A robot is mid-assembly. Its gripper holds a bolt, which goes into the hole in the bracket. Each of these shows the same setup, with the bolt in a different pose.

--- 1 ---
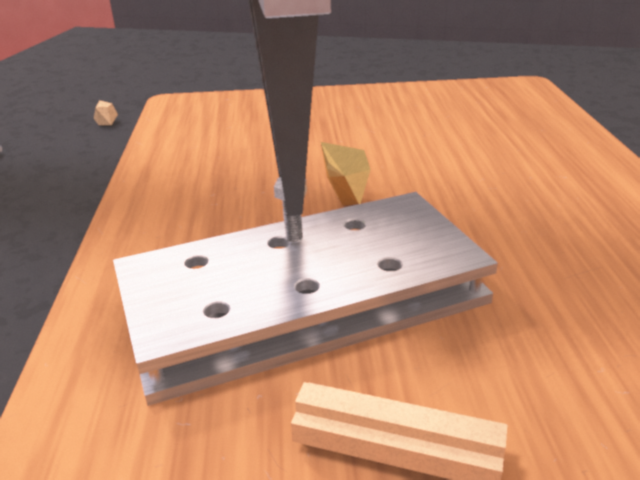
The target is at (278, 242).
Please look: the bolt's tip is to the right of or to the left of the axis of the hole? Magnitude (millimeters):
7 mm right
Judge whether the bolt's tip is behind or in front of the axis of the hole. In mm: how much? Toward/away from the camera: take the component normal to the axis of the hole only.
1 mm behind
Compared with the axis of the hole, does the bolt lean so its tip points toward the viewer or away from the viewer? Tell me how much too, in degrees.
0 degrees
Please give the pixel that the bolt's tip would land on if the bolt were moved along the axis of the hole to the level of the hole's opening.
(294, 240)

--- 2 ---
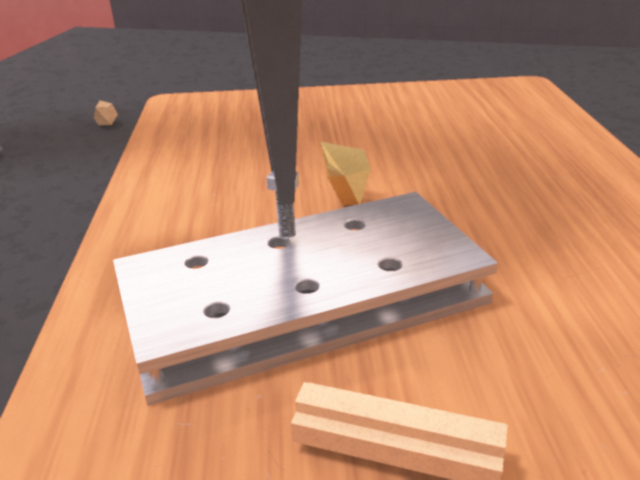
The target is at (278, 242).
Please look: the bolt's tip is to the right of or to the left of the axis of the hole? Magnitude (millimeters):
4 mm right
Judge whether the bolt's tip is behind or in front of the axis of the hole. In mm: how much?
1 mm behind
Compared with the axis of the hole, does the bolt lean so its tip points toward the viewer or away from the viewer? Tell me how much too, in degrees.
12 degrees toward
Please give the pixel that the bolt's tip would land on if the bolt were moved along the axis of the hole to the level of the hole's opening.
(287, 241)

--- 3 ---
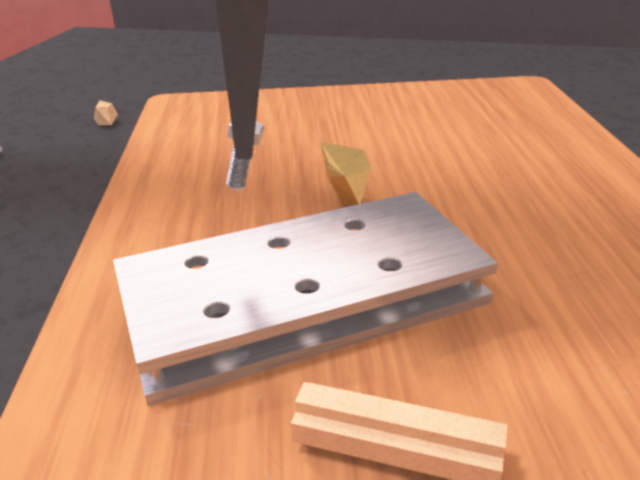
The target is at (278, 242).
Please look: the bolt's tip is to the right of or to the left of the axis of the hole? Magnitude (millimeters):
16 mm left
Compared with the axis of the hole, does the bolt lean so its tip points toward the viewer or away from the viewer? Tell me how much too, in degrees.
5 degrees away
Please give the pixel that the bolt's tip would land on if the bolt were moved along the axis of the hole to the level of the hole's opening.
(242, 245)

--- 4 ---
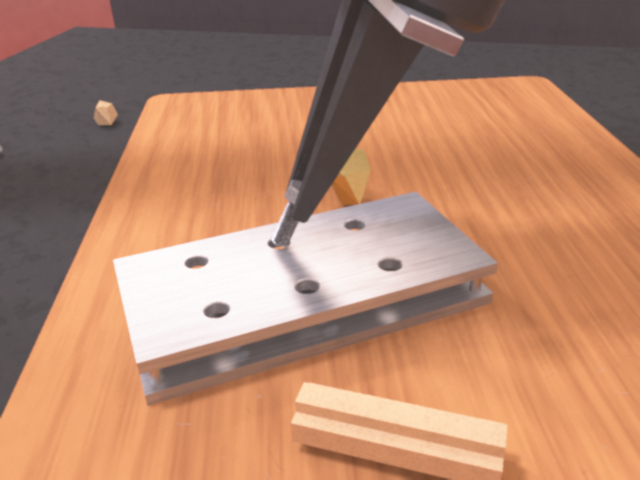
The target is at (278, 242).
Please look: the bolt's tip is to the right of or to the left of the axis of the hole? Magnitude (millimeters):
0 mm
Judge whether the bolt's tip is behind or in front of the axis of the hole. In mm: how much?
2 mm in front
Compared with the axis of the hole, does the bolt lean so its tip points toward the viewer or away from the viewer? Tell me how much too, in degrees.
1 degree toward
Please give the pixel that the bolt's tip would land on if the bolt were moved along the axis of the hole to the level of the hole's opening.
(280, 245)

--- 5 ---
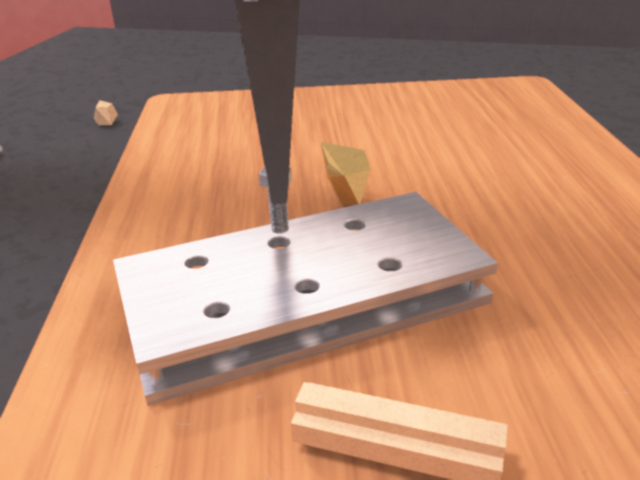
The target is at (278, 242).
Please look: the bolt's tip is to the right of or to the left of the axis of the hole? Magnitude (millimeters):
1 mm right
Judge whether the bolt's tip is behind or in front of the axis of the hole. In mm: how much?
1 mm behind
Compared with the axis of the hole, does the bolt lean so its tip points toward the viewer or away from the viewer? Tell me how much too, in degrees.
6 degrees toward
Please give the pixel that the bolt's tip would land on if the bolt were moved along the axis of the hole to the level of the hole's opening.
(280, 240)

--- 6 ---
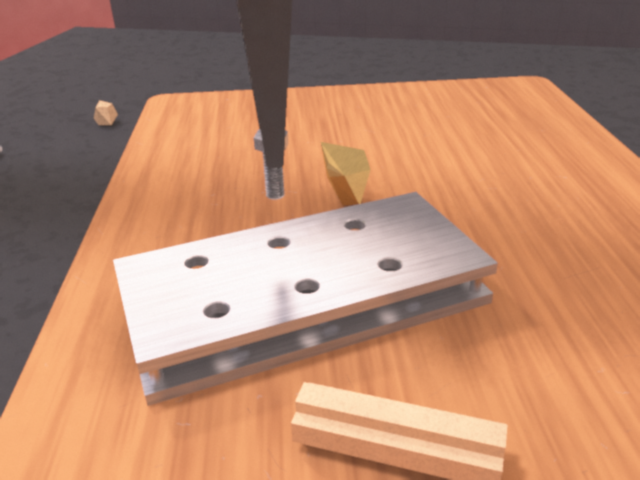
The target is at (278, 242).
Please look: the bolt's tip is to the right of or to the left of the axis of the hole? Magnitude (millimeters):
0 mm
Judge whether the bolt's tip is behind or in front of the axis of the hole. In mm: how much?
0 mm
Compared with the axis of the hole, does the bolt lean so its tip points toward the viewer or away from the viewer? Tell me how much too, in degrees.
0 degrees
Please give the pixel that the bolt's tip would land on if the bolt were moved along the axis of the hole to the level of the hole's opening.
(278, 242)

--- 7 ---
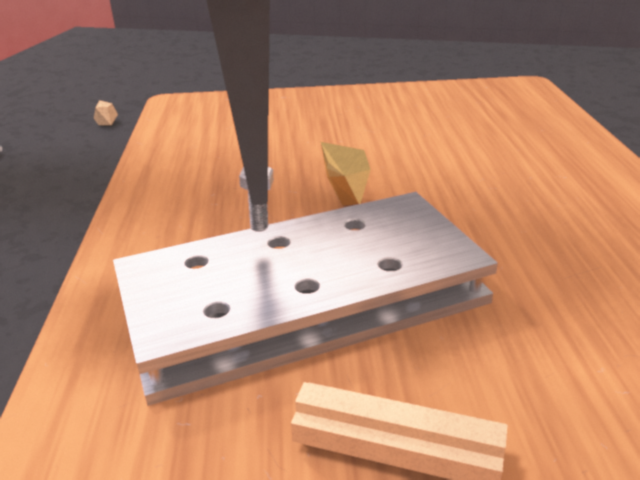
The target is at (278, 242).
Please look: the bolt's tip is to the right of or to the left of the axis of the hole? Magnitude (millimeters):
8 mm left
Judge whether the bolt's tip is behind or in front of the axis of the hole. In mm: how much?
1 mm in front
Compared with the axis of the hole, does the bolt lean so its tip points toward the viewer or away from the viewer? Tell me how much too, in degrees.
5 degrees away
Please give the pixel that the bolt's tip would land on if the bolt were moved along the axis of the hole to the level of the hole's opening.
(261, 244)

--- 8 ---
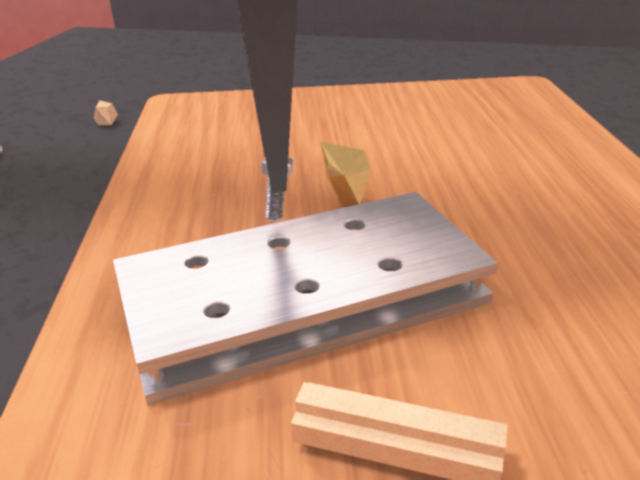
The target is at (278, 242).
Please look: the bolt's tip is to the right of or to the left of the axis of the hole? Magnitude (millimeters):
1 mm left
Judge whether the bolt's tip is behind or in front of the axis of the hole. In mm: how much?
13 mm behind
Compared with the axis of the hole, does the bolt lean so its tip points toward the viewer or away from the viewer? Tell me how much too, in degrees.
3 degrees toward
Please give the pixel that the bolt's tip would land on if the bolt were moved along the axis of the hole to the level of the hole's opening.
(274, 227)
